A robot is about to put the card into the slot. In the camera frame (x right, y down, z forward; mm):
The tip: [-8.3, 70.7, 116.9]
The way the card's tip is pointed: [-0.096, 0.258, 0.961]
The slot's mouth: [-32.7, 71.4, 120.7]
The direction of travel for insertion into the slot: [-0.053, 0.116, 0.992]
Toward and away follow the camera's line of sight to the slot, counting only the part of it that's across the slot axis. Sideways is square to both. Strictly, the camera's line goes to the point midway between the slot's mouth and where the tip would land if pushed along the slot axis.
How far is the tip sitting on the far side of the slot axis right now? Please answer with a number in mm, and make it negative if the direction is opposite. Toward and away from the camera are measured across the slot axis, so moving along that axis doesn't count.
-6
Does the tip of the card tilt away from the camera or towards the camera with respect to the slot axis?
away
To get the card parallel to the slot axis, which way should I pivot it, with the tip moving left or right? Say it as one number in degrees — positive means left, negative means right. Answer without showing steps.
0
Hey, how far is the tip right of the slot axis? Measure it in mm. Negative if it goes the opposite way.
+23
